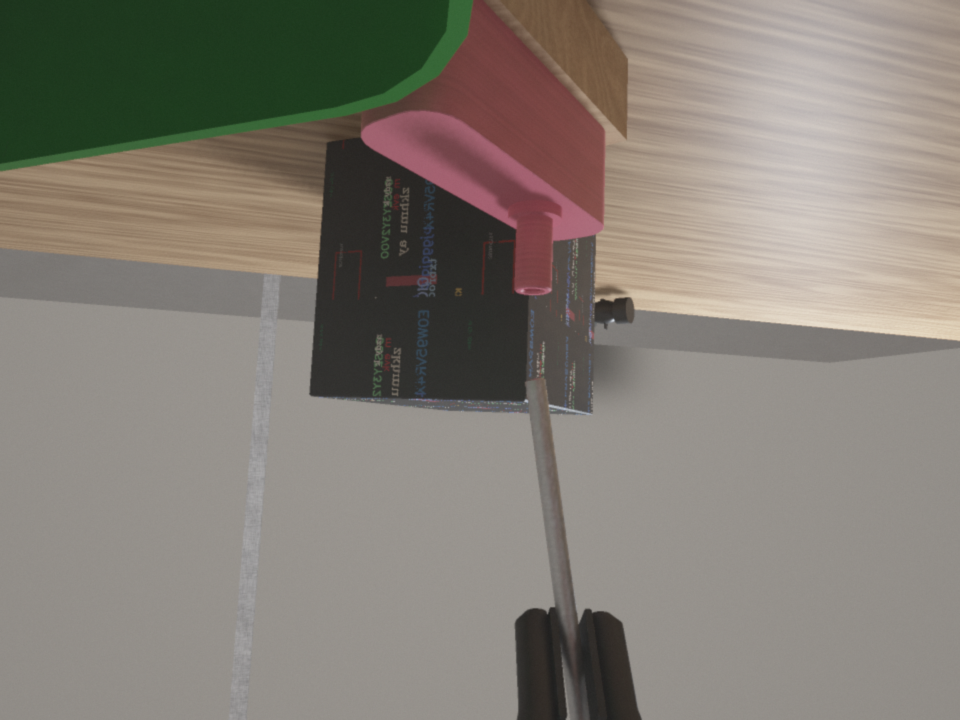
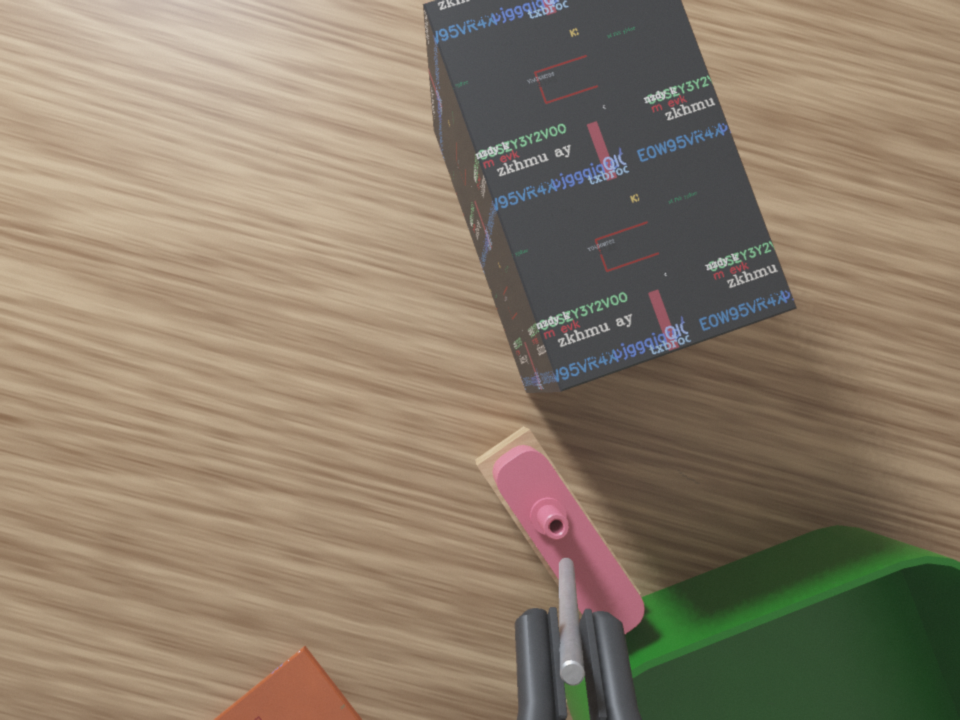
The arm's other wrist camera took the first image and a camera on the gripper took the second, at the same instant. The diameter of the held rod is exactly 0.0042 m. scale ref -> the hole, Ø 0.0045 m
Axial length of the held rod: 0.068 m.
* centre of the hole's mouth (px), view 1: (532, 291)
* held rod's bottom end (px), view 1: (535, 379)
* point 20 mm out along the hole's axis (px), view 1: (530, 381)
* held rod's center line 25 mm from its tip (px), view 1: (551, 500)
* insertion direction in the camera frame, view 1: [0.04, -0.99, 0.11]
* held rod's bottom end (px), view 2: (566, 565)
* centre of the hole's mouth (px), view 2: (556, 527)
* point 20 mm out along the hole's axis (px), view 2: (568, 542)
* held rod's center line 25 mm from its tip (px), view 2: (567, 593)
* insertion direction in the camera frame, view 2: [-0.03, 0.06, 1.00]
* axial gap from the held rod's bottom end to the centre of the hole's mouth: 20.1 mm
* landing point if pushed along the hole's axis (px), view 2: (555, 547)
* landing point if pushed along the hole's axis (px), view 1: (537, 284)

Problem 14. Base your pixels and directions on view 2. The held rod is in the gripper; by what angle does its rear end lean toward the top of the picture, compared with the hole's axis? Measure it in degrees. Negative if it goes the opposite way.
-0.3

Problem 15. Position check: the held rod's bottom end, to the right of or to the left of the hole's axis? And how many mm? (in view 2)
0.5 mm left

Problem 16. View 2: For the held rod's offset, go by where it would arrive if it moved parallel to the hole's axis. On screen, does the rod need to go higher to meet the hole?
Yes
